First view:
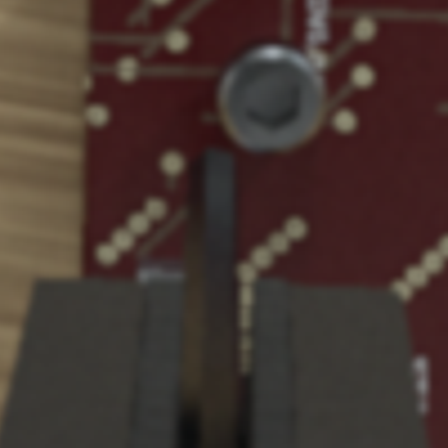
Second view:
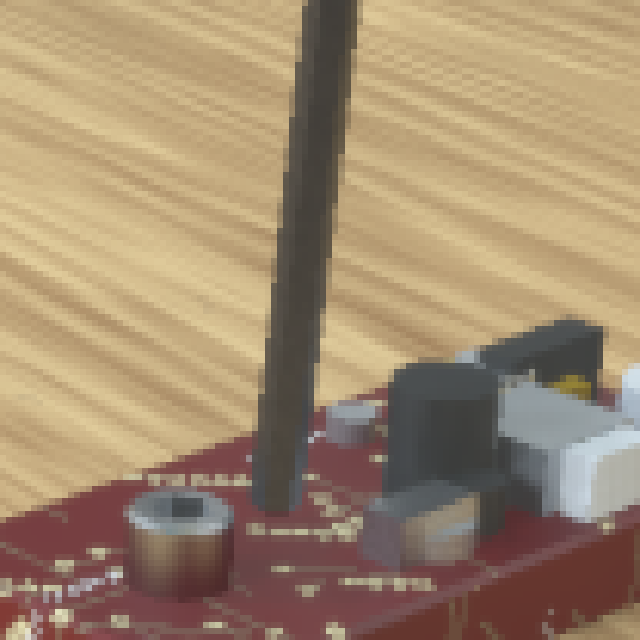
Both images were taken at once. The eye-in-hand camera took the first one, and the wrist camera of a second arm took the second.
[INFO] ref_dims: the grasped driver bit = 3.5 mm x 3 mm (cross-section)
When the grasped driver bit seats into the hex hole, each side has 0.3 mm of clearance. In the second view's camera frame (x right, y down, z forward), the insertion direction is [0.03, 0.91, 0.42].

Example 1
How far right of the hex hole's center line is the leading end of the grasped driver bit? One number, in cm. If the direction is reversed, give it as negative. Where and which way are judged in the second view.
0.6
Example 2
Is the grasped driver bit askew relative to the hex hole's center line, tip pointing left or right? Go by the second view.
left
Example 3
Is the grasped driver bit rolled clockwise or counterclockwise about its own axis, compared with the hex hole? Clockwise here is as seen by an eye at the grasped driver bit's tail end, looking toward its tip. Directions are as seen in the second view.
counterclockwise
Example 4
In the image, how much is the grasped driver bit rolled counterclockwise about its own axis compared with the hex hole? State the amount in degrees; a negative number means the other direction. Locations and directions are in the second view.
17
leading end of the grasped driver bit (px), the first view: [213, 171]
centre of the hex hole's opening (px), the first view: [273, 102]
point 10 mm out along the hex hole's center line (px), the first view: [280, 132]
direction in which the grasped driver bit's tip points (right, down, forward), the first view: [0.00, -0.11, 0.99]
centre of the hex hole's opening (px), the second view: [181, 508]
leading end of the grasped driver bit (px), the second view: [274, 505]
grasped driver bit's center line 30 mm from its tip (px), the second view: [324, 69]
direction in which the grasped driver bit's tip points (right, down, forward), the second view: [-0.02, 0.90, 0.43]
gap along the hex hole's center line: 0.0 cm
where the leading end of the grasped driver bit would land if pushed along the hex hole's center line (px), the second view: [274, 507]
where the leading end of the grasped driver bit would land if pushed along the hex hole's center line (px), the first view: [213, 170]
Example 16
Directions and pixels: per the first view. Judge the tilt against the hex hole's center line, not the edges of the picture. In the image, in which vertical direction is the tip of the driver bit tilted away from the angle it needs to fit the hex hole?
Up
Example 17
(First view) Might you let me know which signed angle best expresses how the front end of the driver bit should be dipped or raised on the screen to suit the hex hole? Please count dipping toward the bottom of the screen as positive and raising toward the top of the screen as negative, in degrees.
+2°
